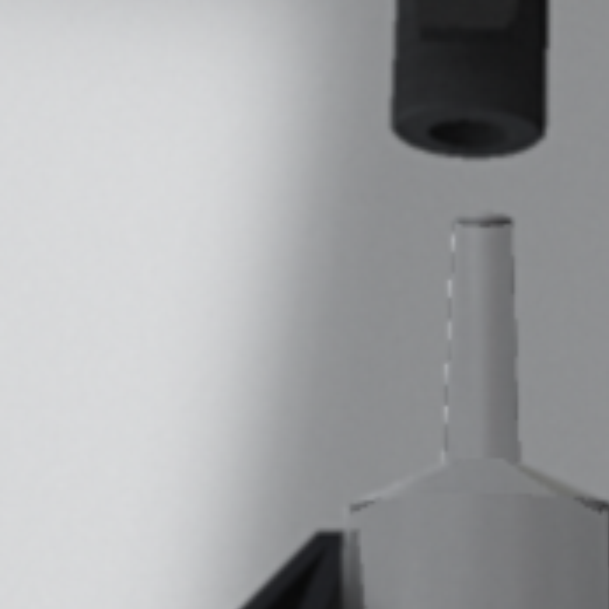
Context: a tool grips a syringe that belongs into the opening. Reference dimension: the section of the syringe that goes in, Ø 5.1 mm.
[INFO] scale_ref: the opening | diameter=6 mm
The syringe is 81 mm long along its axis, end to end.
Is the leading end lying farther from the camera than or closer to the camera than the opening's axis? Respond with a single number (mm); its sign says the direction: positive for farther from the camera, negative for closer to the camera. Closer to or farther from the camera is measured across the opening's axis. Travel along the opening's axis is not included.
-6.7
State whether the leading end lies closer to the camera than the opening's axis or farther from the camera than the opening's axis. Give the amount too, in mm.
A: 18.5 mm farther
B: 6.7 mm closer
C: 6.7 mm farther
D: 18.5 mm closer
B
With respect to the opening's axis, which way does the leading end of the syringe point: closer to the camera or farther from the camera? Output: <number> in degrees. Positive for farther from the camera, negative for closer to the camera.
-3
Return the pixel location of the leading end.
(482, 219)
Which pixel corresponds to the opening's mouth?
(468, 134)
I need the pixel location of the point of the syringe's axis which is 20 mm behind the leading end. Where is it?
(481, 510)
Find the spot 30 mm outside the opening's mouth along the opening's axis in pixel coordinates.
(454, 542)
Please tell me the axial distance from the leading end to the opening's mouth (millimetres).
8.7 mm
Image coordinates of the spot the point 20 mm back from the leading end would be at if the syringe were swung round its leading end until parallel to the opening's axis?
(473, 507)
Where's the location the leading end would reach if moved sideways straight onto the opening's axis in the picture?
(464, 247)
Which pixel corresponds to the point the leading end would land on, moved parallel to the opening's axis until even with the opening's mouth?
(486, 101)
